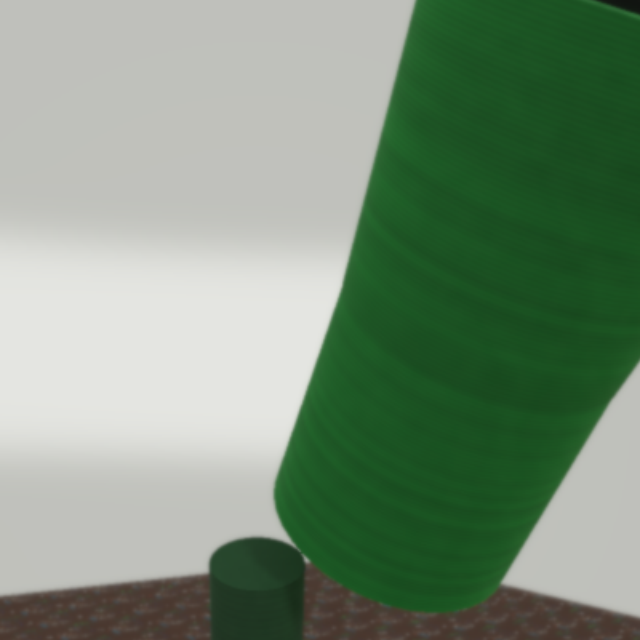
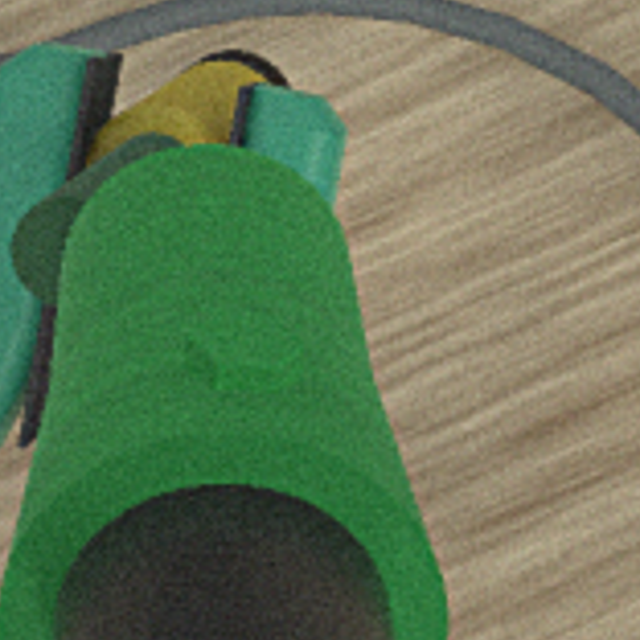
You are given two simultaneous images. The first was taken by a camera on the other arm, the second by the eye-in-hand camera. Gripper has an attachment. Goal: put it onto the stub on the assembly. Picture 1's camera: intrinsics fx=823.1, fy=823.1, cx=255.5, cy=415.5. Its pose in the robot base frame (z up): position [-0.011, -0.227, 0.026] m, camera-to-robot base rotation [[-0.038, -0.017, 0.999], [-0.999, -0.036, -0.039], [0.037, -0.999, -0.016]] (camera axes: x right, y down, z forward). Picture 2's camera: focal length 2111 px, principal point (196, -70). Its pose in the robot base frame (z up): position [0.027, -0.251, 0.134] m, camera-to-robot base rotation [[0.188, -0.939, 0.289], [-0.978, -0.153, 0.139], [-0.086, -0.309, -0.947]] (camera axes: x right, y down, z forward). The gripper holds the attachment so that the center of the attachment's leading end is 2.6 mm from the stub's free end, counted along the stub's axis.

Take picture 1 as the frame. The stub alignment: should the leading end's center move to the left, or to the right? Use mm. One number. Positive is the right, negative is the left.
-8.6
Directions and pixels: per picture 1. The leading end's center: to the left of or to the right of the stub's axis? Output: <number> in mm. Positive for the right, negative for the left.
8.6
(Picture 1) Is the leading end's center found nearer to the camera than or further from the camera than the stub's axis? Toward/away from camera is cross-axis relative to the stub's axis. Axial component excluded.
Further
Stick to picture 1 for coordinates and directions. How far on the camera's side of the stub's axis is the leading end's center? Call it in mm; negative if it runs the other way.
-1.9
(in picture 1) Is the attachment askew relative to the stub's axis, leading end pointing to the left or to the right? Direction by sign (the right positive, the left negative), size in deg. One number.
-15
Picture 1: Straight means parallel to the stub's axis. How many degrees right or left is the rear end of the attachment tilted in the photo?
15° right.
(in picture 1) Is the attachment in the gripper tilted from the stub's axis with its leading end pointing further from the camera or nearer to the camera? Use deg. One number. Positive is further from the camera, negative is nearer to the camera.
10
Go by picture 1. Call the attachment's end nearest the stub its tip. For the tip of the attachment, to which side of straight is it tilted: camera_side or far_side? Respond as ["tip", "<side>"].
["tip", "far_side"]
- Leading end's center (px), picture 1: (388, 520)
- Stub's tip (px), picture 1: (257, 562)
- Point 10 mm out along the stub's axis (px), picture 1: (257, 424)
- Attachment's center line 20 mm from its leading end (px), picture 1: (516, 246)
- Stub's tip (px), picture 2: (64, 252)
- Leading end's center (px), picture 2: (206, 275)
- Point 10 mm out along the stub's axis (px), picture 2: (15, 292)
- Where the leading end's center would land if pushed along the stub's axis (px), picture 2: (215, 265)
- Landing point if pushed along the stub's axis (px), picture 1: (386, 553)
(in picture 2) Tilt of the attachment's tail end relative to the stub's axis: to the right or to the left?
Right
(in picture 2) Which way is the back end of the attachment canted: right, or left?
It's canted right.
